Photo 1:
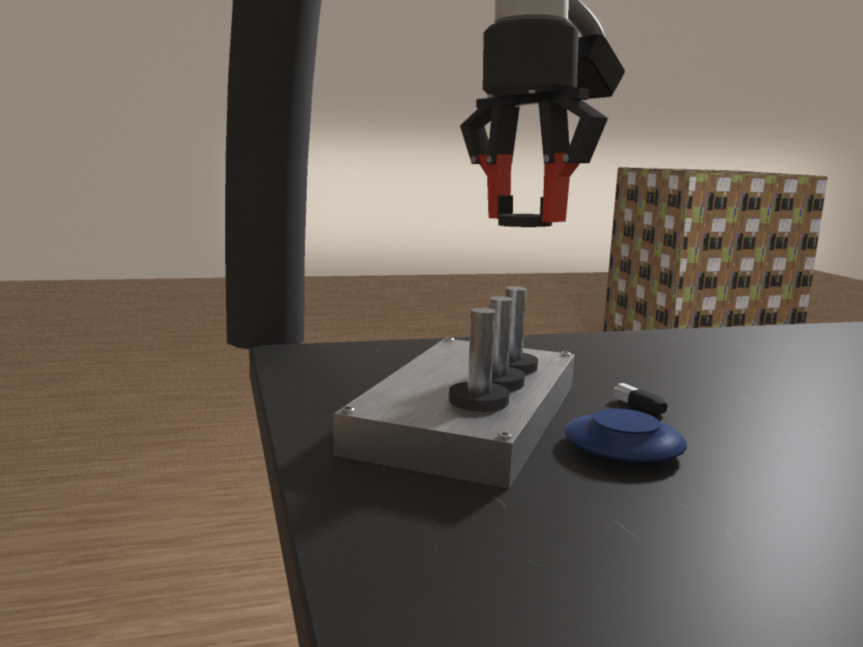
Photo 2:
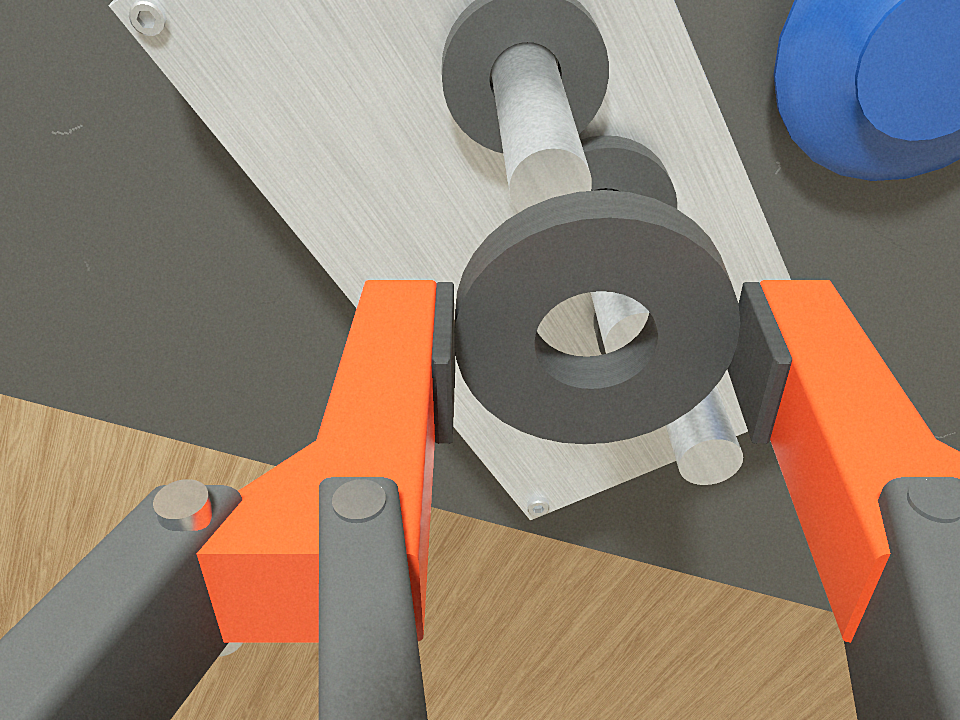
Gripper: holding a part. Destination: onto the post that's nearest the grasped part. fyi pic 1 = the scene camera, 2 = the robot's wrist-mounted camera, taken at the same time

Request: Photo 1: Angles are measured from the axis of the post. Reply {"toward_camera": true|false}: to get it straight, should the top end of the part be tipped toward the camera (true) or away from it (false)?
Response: {"toward_camera": true}
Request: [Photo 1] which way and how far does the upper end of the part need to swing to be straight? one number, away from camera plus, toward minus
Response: -2°
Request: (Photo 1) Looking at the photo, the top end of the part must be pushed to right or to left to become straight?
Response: right
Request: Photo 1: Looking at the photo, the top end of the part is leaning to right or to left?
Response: left
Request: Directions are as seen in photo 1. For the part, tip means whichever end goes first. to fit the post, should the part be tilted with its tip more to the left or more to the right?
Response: left
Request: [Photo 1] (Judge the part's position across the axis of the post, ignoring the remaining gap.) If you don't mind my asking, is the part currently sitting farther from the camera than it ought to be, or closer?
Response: farther
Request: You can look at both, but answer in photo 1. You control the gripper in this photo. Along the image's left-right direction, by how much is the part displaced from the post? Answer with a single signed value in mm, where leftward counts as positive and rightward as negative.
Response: -3.1 mm
